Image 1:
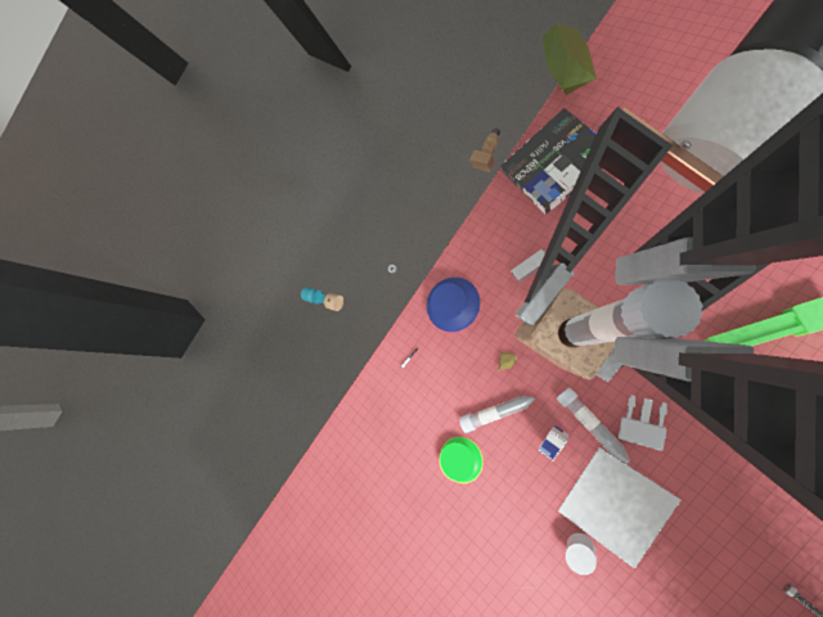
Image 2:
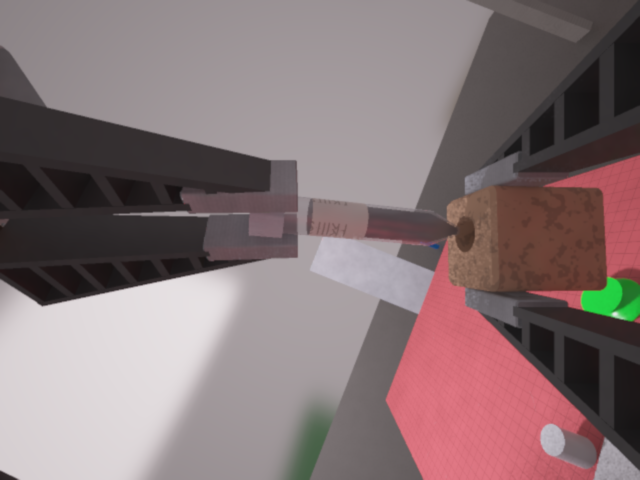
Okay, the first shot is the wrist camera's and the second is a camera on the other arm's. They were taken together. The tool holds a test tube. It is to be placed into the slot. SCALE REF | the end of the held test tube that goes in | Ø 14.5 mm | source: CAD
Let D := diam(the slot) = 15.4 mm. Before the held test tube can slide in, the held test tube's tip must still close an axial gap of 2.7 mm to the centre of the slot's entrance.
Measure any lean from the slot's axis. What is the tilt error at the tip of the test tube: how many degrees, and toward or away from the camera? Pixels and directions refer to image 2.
6° away from the camera
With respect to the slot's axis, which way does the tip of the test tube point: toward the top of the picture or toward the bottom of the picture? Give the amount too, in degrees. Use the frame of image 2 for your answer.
5° down
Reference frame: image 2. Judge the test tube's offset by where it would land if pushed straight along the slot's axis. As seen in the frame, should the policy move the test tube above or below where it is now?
Below
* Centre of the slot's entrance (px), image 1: (572, 333)
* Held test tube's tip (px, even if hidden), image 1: (571, 333)
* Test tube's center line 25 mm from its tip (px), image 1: (590, 328)
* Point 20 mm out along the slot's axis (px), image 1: (587, 335)
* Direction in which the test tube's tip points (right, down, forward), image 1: [0.06, 0.13, 0.99]
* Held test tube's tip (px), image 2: (457, 230)
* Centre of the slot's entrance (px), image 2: (464, 234)
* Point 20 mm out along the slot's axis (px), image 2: (418, 233)
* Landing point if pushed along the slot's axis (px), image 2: (463, 231)
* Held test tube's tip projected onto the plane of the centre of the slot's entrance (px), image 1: (569, 333)
